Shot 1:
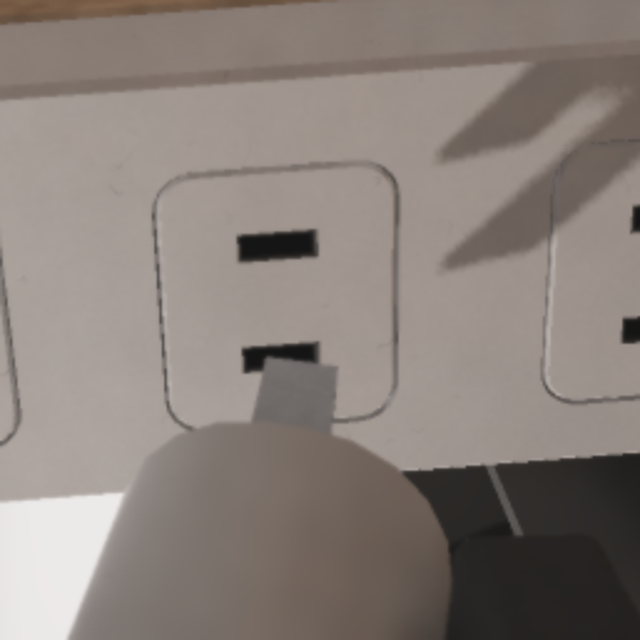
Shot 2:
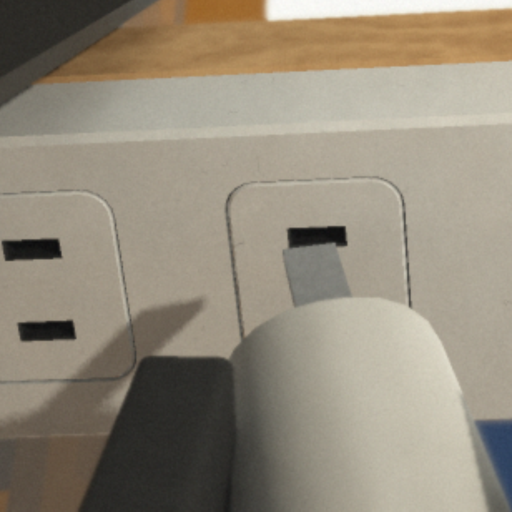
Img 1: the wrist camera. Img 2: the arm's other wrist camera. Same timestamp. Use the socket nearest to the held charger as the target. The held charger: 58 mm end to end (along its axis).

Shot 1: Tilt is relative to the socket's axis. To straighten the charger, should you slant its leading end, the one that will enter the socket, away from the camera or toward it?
toward
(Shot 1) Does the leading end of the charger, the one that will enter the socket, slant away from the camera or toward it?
away
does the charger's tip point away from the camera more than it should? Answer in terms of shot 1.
yes
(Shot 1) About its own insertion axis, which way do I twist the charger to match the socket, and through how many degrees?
Counterclockwise, through 3.8 degrees.
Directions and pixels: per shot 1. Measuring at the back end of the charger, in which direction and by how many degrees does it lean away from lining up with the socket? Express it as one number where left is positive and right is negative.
+13.2°
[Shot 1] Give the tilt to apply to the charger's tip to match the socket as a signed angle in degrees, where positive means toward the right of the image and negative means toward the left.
-13.2°
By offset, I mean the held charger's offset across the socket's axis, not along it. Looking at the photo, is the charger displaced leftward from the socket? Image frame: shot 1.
Yes
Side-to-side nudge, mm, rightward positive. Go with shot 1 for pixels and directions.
1.3 mm
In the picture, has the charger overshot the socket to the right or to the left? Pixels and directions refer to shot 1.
It has overshot to the left.
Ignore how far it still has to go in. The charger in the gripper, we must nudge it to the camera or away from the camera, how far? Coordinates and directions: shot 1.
To the camera, 5.3 mm.
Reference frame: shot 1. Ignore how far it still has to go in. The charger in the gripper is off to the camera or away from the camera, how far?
Away from the camera, 5.3 mm.
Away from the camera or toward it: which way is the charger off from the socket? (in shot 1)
away
